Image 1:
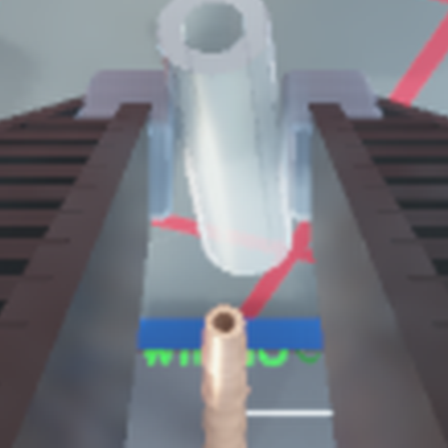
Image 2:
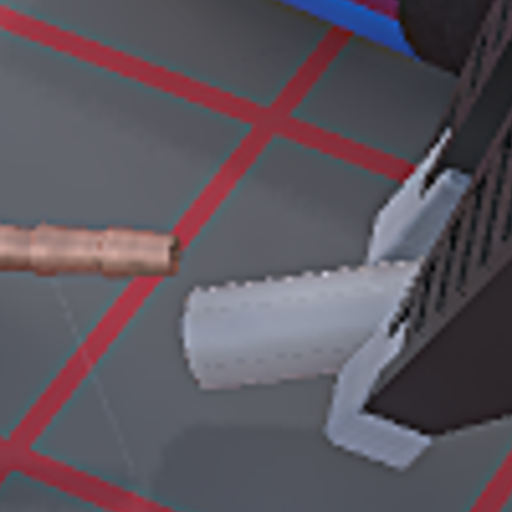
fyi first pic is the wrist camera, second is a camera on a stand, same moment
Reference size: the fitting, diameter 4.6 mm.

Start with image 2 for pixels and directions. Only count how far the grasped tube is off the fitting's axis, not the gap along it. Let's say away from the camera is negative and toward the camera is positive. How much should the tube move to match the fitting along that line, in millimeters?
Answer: +6.3 mm

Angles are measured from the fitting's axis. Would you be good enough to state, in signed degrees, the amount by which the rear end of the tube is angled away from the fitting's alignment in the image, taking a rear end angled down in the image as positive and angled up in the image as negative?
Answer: -10°

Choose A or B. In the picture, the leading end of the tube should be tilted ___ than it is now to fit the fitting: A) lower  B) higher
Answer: B

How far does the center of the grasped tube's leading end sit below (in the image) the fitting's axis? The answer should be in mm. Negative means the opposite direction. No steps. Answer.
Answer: 7.3

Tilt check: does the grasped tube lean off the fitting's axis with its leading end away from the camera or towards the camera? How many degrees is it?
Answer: Away, 5°

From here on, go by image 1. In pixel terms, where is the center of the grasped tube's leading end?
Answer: [247, 235]

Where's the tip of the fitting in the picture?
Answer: [224, 322]

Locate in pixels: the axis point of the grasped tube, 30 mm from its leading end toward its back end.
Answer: [219, 66]

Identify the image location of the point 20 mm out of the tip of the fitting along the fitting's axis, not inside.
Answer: [223, 188]

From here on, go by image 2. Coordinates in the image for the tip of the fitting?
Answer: [175, 255]

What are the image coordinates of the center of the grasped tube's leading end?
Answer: [200, 339]

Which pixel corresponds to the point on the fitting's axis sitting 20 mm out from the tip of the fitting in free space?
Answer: [401, 264]

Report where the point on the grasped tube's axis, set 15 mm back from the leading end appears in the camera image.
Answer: [362, 318]

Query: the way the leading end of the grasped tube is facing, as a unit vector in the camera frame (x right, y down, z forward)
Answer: [-0.98, 0.14, 0.13]

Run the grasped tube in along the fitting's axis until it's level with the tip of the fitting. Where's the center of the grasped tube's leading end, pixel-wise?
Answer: [190, 339]

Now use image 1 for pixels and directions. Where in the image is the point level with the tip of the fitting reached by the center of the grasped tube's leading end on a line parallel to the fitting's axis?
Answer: [247, 240]

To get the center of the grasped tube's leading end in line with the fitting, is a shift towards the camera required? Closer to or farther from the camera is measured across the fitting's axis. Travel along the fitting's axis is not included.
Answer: Yes
